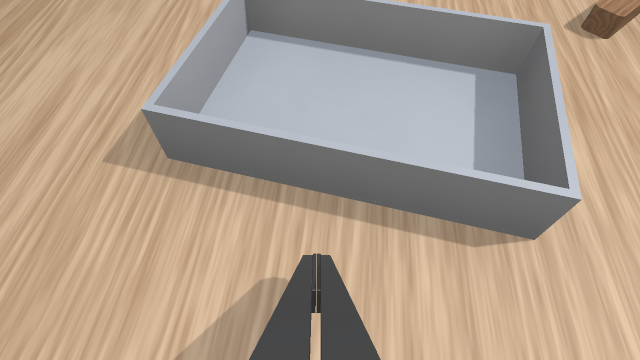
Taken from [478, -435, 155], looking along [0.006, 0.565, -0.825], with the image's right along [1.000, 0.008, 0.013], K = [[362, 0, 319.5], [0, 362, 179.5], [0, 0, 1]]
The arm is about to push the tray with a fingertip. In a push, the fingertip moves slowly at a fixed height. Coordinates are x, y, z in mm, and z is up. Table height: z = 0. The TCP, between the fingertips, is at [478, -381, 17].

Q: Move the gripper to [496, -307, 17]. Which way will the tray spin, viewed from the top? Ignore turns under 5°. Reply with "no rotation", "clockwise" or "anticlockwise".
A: no rotation
